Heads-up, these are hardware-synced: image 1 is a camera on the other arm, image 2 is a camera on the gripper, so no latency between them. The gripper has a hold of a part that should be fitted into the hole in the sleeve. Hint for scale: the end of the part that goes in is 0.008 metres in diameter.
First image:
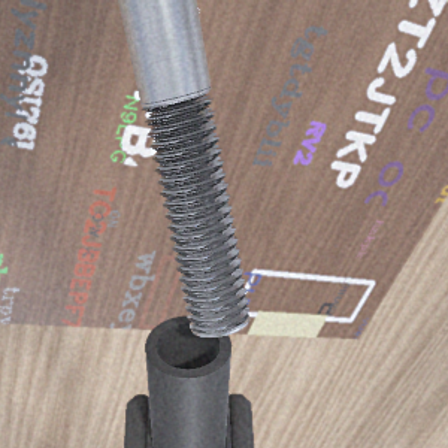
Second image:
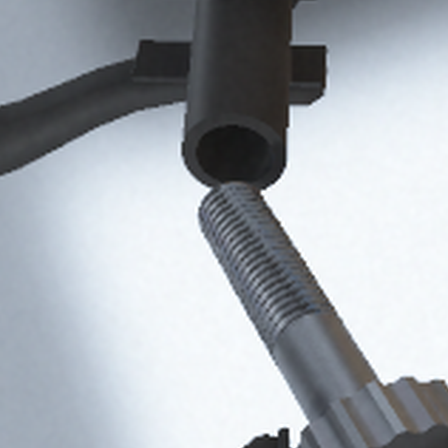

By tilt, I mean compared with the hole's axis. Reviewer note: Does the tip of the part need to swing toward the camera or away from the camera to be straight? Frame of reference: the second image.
The tip needs to swing 15° toward the camera.

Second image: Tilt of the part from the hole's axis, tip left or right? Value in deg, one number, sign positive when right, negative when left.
-19

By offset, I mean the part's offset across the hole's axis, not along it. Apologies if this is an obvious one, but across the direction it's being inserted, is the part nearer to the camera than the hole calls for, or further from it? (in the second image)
further

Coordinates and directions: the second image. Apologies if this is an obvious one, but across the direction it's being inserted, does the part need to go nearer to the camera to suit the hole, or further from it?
nearer

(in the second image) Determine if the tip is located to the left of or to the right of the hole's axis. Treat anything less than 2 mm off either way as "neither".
neither

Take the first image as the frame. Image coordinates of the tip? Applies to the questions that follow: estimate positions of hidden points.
(220, 325)

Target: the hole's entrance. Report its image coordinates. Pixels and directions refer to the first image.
(188, 345)

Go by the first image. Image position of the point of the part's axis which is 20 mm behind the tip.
(188, 161)

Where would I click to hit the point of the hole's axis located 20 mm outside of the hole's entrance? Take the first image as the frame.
(187, 215)

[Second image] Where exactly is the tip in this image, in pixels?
(230, 211)

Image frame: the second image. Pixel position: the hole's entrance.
(234, 155)

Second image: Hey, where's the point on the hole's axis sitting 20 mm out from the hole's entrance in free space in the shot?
(225, 290)

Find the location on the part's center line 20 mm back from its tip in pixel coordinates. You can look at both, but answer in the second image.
(289, 309)

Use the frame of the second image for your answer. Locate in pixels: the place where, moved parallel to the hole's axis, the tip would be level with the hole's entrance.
(232, 184)

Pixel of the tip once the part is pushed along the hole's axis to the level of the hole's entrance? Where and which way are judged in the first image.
(219, 349)
